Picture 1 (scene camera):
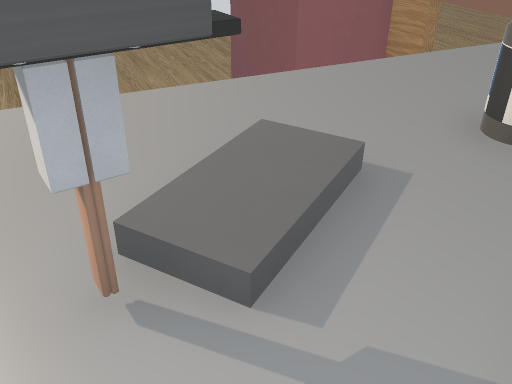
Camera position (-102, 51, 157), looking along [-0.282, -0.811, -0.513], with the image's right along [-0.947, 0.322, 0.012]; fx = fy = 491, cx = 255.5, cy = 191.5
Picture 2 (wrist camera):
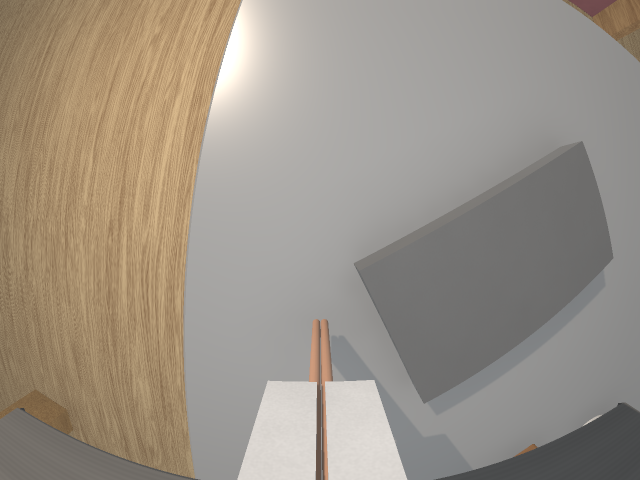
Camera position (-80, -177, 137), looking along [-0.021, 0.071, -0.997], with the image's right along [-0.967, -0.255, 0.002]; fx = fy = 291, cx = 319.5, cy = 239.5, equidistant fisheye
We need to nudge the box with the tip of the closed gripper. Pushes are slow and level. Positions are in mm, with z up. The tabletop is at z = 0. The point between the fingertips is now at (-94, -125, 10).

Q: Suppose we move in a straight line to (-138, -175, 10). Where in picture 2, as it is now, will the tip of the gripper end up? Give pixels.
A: (439, 254)

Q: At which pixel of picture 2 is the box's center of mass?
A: (515, 261)

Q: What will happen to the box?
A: It slides, and turns clockwise by about 10° (seen from above).

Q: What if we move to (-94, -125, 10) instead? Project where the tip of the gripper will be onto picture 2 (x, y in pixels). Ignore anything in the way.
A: (320, 334)

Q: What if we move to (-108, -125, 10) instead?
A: (349, 340)

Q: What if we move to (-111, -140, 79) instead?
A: (407, 401)

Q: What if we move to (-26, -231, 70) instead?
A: (194, 3)
